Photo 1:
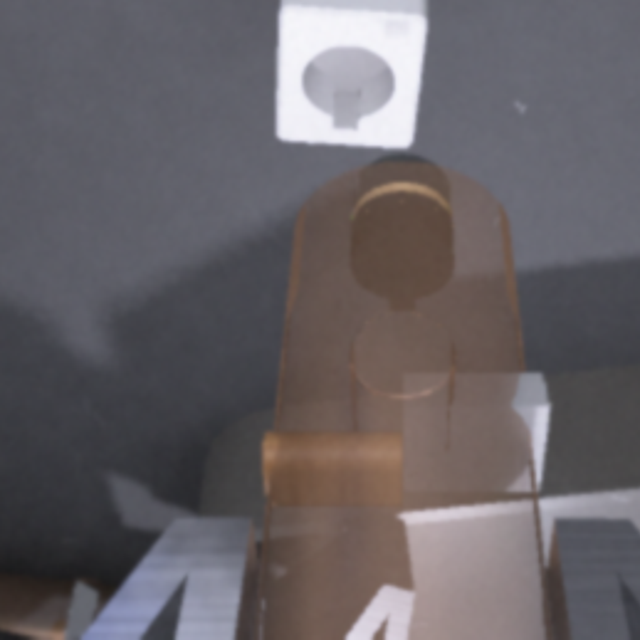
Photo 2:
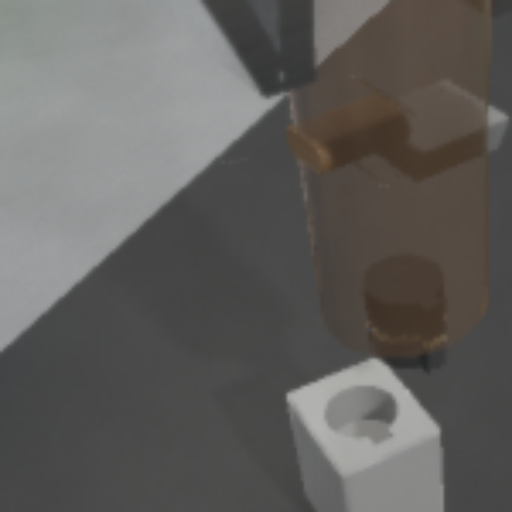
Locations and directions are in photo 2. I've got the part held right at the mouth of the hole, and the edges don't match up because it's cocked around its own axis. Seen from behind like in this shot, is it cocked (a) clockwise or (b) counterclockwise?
b

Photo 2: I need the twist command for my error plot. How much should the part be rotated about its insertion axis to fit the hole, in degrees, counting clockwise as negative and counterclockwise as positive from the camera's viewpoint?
-5.1°

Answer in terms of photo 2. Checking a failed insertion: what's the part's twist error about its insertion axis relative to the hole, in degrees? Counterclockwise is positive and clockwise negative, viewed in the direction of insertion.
5.1°

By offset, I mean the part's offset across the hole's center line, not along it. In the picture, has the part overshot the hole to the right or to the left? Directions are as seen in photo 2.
It has overshot to the right.

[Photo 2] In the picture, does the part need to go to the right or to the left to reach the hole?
It needs to go to the left.
